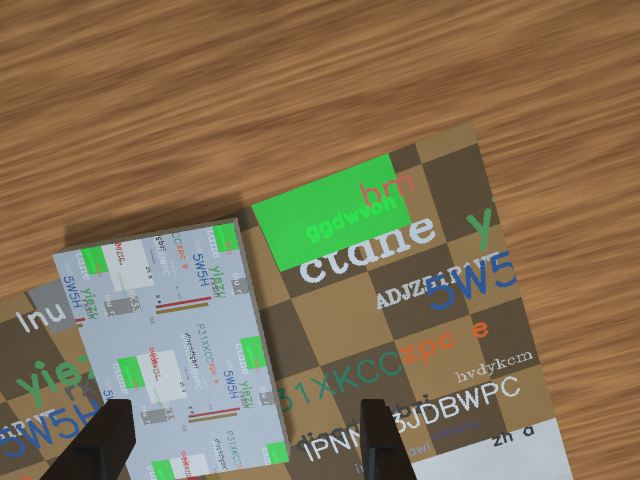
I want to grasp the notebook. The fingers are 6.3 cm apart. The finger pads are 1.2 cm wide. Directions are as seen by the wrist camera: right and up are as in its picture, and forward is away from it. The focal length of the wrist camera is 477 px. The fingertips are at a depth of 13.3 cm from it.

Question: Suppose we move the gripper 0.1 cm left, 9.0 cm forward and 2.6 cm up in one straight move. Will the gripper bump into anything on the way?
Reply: No.
